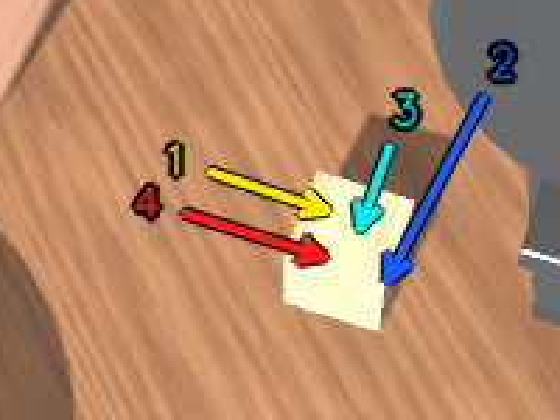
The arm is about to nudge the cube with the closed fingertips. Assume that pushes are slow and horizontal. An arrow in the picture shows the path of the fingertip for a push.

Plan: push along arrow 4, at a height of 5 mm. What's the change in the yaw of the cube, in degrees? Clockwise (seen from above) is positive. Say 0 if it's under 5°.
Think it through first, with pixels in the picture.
The push goes from (184, 213) to (323, 256).
In the picture, it goes mostly right.
The center of mass is at (348, 252). Projected to the push's height, it's at (347, 265).
The push's line passes through the center of mass.
Pushing right, through the center of mass, slides it with almost no turn.
Answer: 0
